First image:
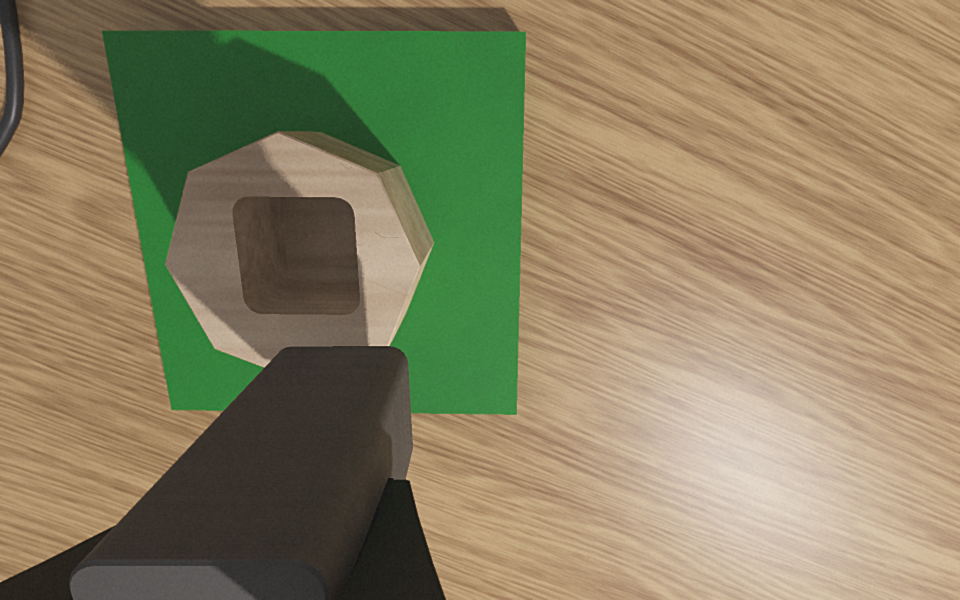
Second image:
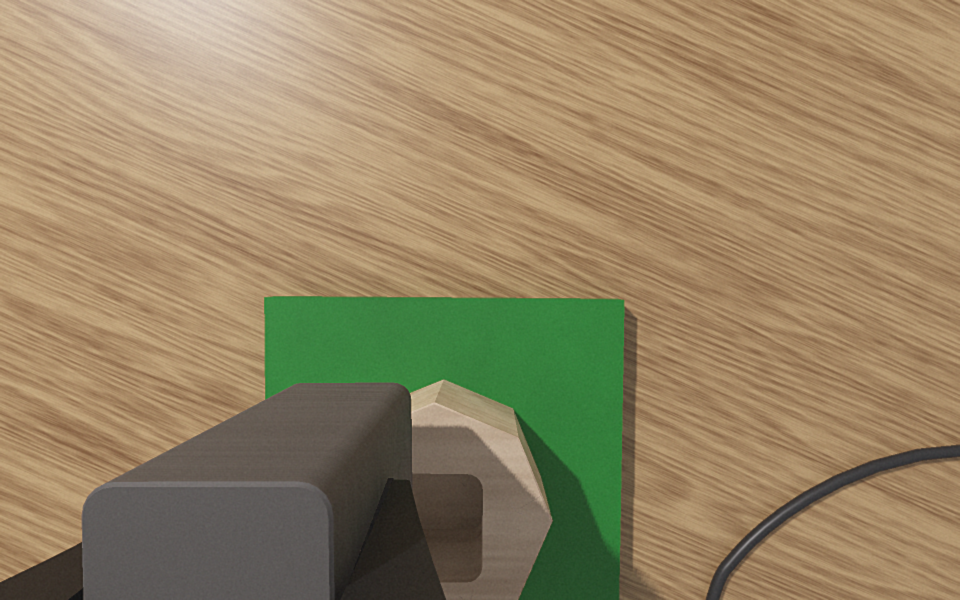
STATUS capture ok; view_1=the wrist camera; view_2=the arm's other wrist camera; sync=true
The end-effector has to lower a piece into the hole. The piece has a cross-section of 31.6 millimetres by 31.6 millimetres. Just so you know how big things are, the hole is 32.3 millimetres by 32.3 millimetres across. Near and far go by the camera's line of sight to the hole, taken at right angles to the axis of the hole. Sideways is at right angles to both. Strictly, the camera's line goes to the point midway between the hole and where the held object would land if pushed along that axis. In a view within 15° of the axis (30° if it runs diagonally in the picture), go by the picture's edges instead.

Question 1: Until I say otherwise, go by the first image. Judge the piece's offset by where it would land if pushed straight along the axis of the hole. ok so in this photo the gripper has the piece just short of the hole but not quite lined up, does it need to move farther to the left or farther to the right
farther to the left

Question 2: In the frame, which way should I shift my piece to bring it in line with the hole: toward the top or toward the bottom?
top

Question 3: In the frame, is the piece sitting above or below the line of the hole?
Below

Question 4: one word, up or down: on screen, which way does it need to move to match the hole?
up
